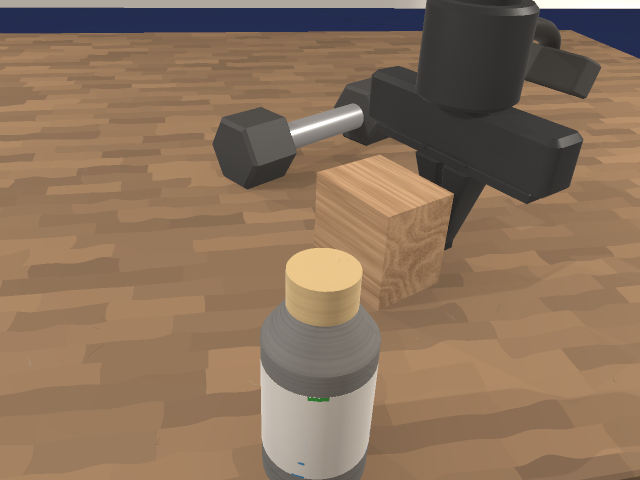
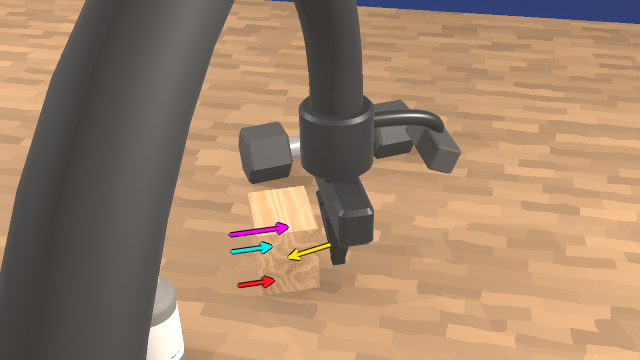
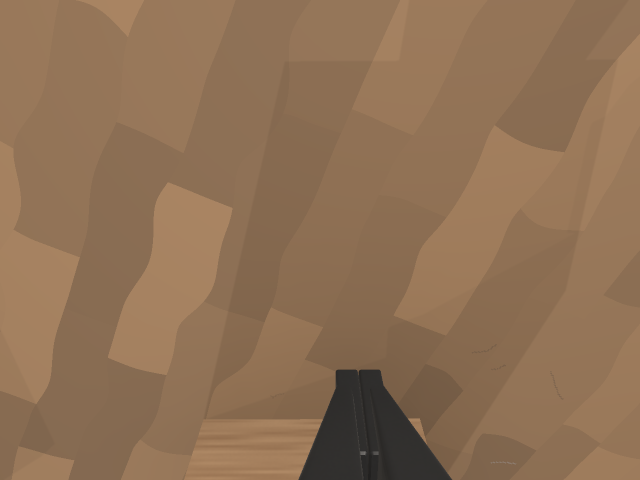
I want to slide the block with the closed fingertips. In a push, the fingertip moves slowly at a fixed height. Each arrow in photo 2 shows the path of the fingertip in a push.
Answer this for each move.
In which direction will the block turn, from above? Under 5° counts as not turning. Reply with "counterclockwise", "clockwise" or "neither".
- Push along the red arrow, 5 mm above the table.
counterclockwise
